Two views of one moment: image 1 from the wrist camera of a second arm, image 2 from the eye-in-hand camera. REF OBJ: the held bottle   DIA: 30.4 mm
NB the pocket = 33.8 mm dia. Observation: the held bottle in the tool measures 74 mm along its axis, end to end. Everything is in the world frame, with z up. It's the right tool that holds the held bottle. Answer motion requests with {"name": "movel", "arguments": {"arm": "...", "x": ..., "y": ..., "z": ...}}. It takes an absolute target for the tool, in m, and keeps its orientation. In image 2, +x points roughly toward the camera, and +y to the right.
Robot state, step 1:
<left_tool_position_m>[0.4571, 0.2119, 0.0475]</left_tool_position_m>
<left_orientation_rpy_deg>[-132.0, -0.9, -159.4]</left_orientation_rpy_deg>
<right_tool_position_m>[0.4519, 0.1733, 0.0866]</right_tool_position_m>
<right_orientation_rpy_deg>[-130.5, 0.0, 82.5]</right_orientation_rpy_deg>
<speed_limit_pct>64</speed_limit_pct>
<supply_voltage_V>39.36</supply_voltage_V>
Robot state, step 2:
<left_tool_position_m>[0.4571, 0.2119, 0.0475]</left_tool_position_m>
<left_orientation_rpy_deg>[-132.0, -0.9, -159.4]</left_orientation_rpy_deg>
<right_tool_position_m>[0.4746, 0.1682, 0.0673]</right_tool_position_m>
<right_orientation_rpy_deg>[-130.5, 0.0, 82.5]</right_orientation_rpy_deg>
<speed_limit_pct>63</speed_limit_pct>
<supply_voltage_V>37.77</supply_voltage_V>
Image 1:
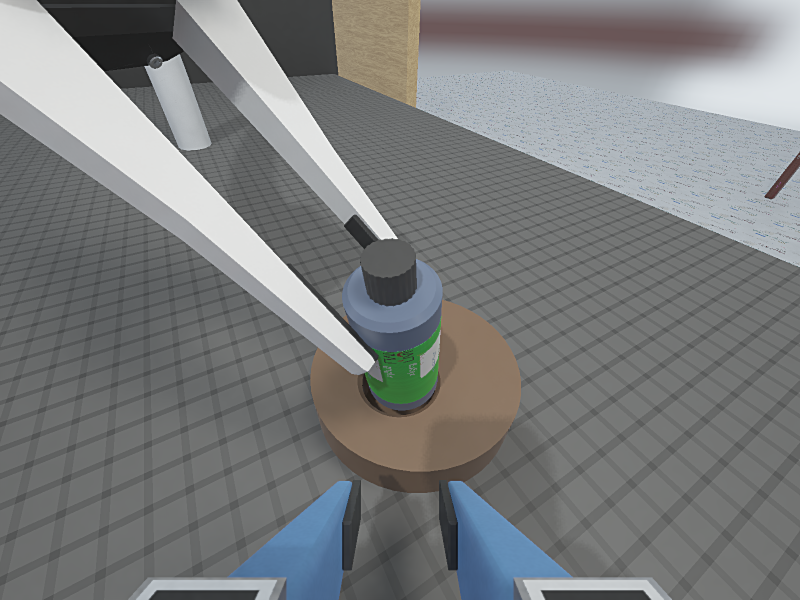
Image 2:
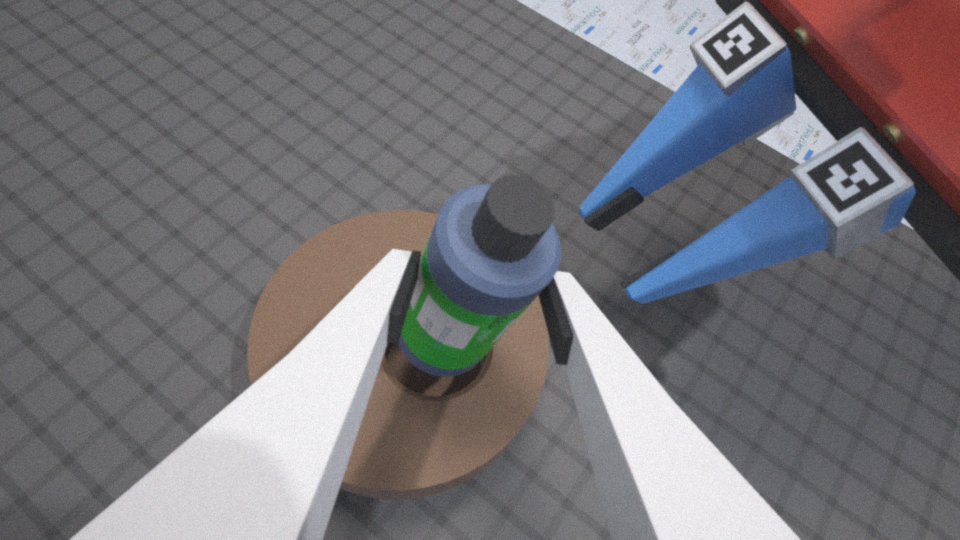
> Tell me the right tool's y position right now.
0.1682
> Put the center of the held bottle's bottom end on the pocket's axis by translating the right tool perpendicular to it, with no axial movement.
{"name": "movel", "arguments": {"arm": "right", "x": 0.4770, "y": 0.1666, "z": 0.0673}}
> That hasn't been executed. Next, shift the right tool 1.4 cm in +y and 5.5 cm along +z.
{"name": "movel", "arguments": {"arm": "right", "x": 0.4746, "y": 0.1822, "z": 0.1223}}
